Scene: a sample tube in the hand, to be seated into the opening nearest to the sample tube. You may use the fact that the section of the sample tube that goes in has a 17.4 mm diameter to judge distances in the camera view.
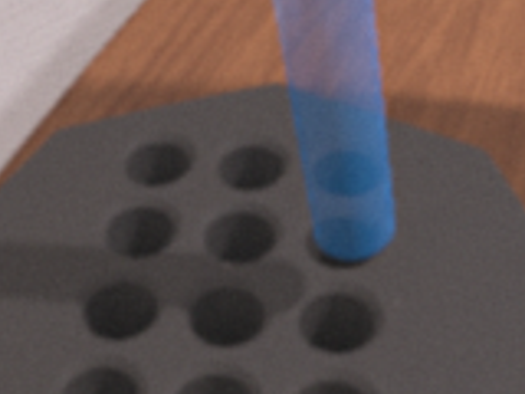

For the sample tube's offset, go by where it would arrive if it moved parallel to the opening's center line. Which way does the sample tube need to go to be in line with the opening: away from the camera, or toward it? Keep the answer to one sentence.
It needs to go toward the camera.
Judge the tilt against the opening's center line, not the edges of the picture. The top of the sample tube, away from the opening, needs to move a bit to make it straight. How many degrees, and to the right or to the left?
8° to the right
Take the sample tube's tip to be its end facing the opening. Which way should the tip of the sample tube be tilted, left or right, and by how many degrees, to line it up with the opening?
Left, 8 degrees
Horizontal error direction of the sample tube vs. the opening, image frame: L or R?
R
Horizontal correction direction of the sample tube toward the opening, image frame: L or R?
L
